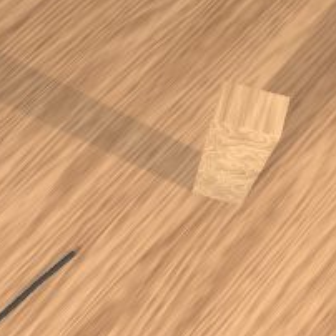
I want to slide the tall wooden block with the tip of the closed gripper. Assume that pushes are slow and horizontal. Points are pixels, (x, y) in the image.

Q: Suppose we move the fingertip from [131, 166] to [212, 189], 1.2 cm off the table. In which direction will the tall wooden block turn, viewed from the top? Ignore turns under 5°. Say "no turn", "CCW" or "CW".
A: CCW
